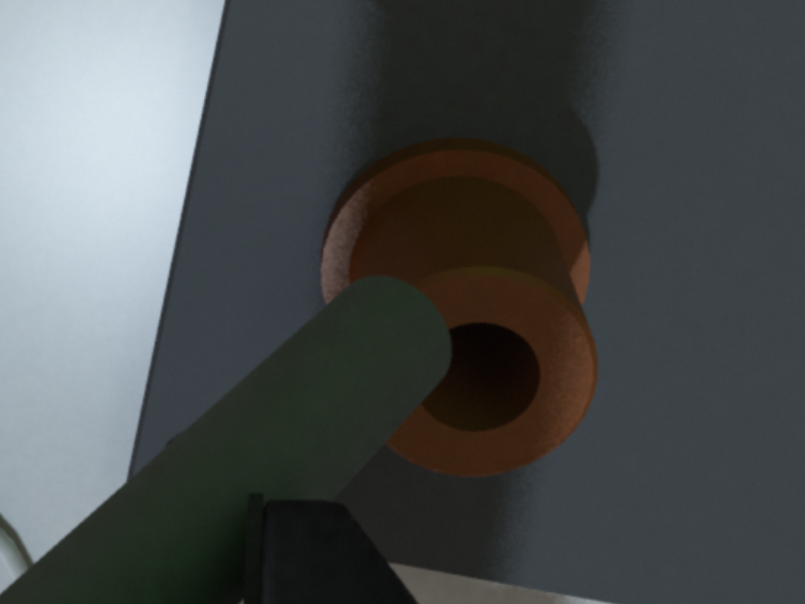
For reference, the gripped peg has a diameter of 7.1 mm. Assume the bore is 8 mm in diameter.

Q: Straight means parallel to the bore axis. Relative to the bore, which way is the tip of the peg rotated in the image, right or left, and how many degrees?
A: Right, 29 degrees

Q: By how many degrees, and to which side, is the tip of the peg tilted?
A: 29° to the right

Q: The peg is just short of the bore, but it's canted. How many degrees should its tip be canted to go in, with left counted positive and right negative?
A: +29°

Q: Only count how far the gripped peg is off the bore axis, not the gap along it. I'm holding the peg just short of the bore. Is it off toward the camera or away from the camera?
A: It's off toward the camera.

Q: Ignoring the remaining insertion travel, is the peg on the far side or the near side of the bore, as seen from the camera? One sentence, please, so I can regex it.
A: It is on the near side.

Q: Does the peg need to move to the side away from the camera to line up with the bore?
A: Yes

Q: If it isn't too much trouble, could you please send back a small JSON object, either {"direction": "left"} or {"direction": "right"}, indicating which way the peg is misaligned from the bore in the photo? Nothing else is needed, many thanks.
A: {"direction": "left"}

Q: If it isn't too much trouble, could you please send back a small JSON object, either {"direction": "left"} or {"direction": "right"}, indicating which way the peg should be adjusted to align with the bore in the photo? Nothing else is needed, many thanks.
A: {"direction": "right"}
